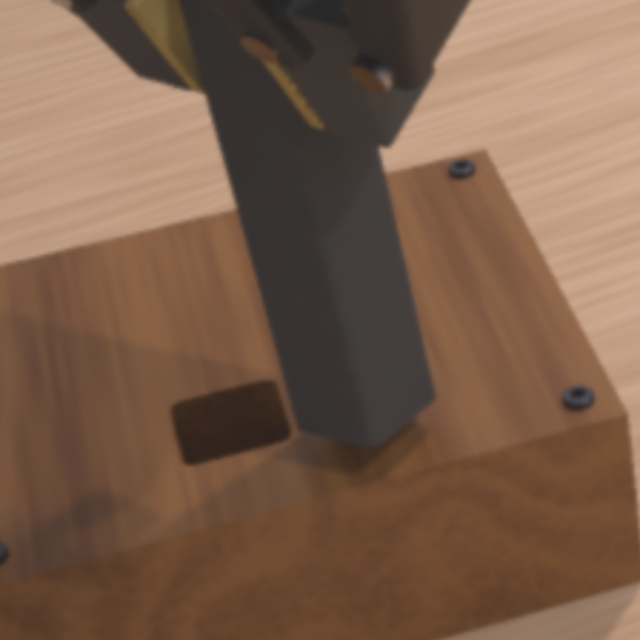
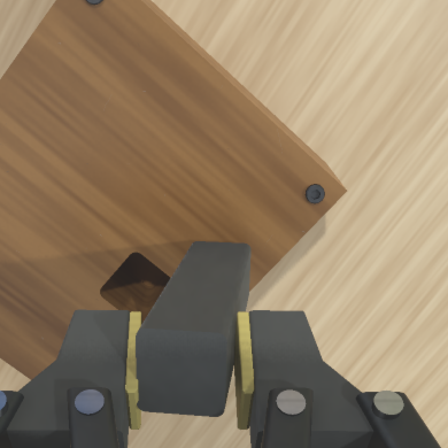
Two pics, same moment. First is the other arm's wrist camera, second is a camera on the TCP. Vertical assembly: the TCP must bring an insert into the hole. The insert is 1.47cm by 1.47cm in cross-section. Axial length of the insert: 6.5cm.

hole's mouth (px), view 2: (139, 290)
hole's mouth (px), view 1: (229, 421)
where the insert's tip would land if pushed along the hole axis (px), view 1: (372, 434)
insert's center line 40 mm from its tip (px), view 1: (298, 139)
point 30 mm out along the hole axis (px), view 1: (177, 242)
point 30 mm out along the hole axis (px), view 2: (129, 341)
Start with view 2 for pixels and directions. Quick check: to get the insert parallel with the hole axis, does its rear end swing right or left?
right
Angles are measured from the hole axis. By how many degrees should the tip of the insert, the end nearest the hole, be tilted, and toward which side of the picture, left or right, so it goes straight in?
8° to the left
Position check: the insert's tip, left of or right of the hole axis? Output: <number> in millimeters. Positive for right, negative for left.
20
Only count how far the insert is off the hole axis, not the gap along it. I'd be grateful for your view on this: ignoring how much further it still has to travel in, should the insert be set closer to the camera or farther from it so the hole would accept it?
farther
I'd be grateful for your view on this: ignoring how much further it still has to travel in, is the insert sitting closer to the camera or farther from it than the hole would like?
closer
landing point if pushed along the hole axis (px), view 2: (219, 266)
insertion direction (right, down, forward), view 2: [0.02, -0.43, 0.90]
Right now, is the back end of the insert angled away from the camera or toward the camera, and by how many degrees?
Toward the camera, 5 degrees
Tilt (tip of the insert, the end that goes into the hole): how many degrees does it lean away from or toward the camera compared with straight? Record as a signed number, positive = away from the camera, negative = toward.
5°
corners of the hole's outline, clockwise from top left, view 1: (167, 403), (274, 376), (294, 439), (182, 469)
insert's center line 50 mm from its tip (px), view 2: (193, 340)
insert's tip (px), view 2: (220, 271)
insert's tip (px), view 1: (367, 412)
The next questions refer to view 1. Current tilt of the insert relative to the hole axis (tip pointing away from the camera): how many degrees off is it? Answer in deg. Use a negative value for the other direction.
-9
